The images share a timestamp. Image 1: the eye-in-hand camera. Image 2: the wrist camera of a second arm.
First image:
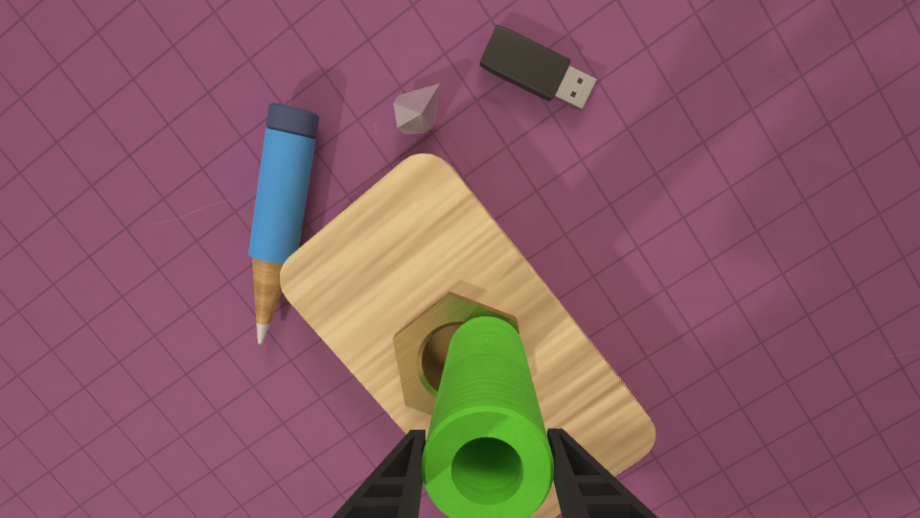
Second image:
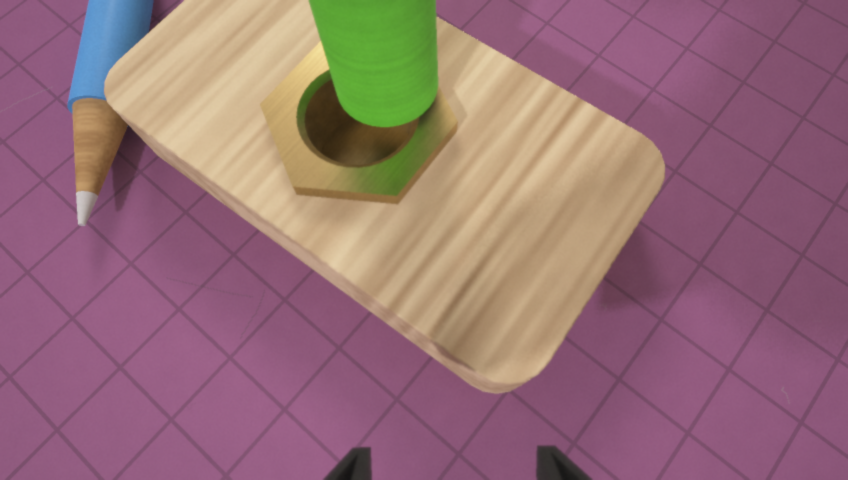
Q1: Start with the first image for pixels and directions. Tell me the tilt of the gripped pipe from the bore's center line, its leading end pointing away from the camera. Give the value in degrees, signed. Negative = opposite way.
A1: 2

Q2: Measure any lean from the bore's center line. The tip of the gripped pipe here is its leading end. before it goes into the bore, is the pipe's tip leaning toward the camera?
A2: no

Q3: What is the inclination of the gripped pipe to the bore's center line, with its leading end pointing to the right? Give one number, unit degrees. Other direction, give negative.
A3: 1

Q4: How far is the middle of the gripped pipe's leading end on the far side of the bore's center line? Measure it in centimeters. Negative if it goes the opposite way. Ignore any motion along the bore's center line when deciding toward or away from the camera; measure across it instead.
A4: -0.5

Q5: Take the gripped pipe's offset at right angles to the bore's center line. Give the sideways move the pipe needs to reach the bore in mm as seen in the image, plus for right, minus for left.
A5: -9 mm

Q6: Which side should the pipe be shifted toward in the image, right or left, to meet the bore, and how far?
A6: Left, 9 mm
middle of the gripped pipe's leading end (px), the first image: [486, 353]
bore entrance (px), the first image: [460, 364]
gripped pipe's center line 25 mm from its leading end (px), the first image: [486, 380]
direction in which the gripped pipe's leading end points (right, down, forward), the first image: [0.05, -0.13, 0.99]
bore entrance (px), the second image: [357, 112]
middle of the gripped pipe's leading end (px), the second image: [387, 83]
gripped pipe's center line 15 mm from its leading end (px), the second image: [380, 42]
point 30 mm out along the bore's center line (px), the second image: [339, 32]
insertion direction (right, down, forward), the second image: [0.01, 0.35, 0.94]
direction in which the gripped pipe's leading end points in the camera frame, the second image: [0.04, 0.38, 0.92]
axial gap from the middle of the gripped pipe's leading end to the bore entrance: 0.2 cm
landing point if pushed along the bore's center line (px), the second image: [387, 88]
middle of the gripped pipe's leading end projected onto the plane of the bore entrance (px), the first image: [486, 350]
